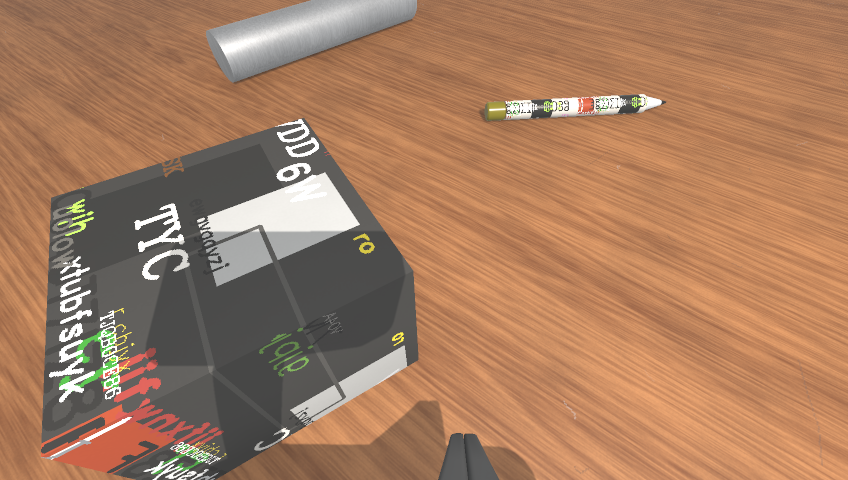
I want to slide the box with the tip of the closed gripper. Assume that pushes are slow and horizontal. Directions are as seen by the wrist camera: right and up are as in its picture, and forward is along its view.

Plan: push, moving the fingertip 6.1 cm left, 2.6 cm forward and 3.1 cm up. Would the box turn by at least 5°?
No.
